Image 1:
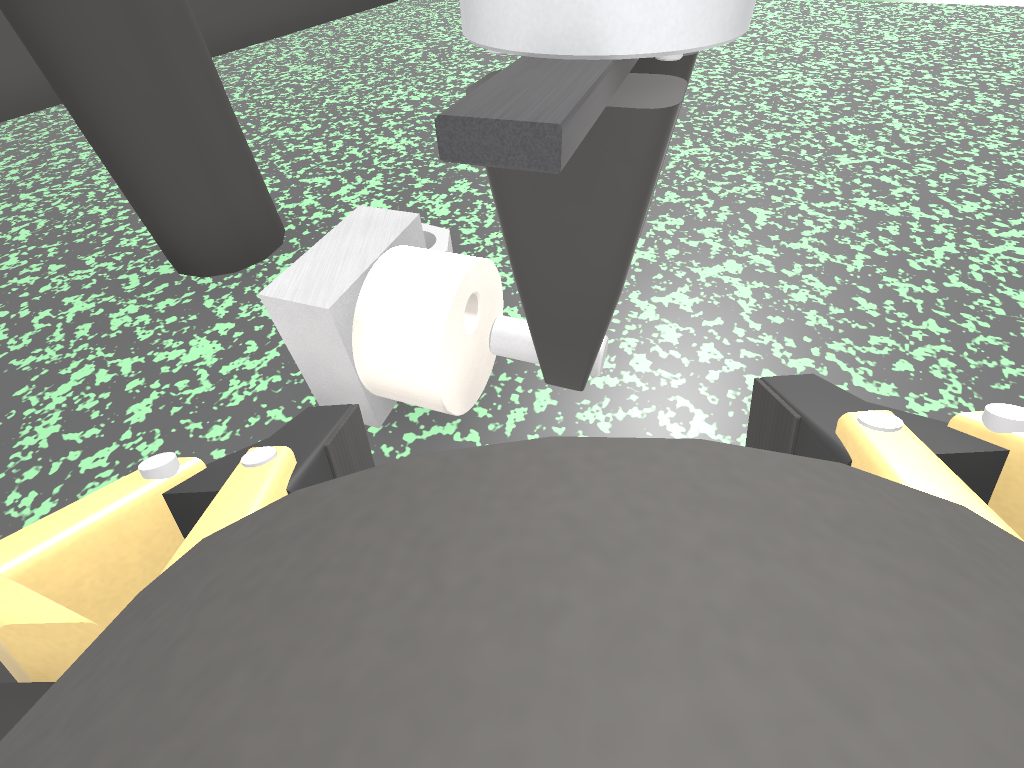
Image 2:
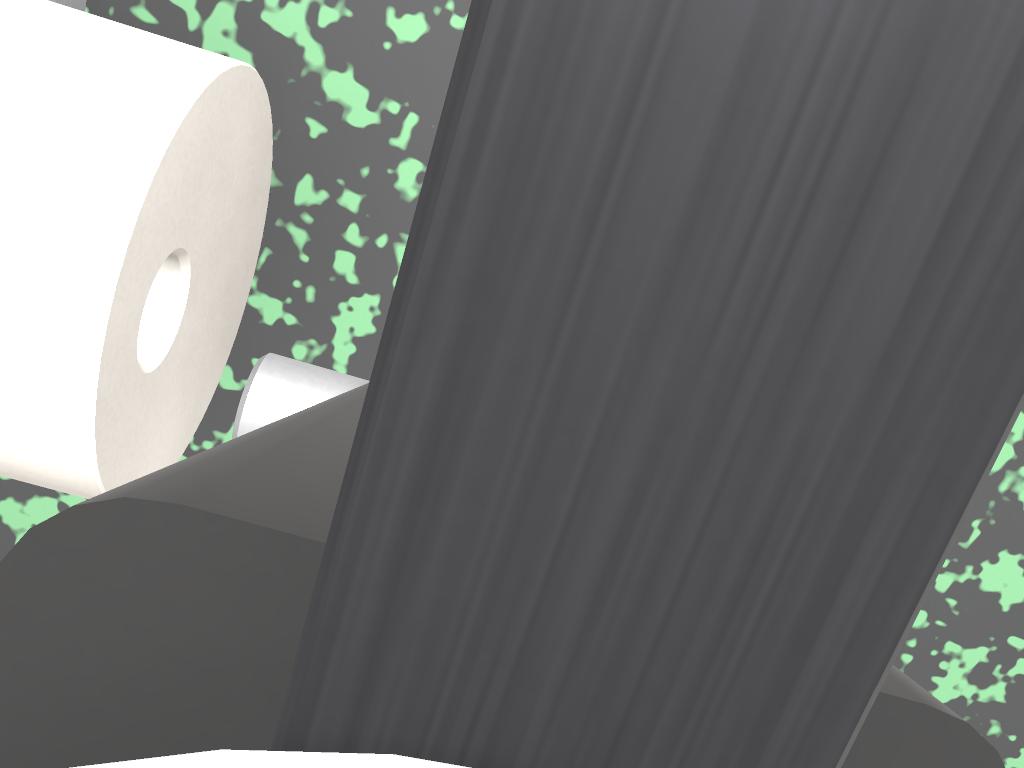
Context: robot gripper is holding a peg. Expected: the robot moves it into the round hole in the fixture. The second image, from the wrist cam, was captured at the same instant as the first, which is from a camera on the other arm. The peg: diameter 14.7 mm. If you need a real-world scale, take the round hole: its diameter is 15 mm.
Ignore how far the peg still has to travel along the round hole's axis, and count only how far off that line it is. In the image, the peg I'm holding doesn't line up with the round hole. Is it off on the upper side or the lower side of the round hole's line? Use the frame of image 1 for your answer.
lower
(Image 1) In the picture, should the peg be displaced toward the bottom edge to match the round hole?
No
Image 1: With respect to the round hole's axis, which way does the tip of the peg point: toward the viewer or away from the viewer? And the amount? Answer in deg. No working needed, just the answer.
0 degrees
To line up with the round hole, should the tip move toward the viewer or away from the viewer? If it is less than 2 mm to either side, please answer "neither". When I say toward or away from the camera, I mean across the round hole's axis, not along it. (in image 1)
away
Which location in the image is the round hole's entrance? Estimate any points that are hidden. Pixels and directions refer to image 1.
(472, 313)
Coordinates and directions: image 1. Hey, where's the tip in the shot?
(495, 334)
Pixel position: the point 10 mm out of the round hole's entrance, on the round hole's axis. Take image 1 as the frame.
(496, 317)
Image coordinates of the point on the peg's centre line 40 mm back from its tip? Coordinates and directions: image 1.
(603, 356)
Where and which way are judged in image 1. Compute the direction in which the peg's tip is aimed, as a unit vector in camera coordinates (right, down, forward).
[-0.94, -0.22, 0.26]
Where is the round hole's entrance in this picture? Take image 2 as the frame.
(165, 310)
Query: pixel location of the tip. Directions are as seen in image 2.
(249, 403)
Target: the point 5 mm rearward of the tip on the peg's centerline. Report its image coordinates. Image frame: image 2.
(285, 413)
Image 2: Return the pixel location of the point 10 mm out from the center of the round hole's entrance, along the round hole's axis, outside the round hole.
(240, 332)
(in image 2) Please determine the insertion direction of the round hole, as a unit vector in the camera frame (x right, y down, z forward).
[-0.96, -0.28, -0.09]
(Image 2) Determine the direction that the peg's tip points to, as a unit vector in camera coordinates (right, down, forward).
[-0.96, -0.28, -0.09]
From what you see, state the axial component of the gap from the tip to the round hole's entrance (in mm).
13 mm
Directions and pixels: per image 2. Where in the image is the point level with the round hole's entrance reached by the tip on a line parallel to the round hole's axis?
(152, 376)
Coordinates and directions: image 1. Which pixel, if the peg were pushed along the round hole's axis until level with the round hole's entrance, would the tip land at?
(463, 327)
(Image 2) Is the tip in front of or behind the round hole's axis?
behind
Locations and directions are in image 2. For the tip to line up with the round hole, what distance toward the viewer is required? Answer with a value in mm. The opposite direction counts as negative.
3
